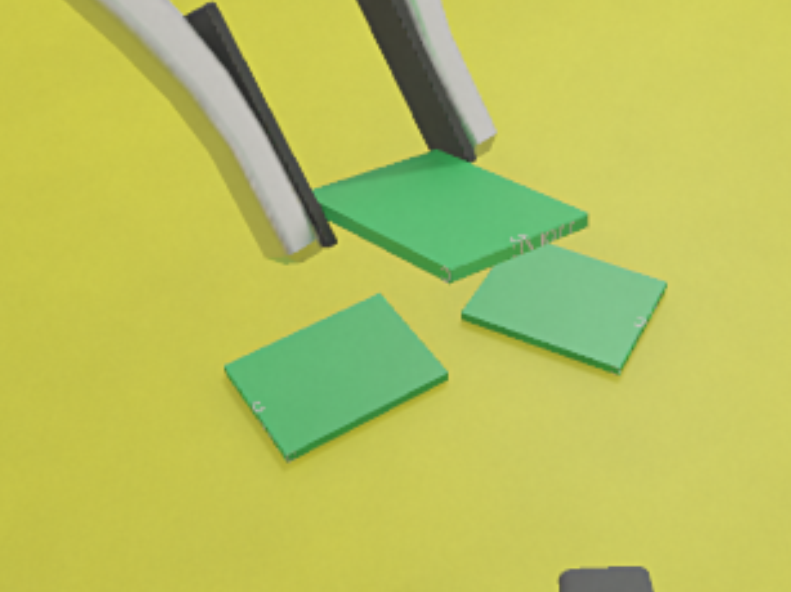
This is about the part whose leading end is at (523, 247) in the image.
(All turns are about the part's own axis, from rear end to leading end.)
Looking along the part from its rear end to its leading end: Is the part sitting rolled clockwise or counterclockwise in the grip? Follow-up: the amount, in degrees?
11.9 degrees counterclockwise
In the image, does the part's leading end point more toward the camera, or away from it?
toward
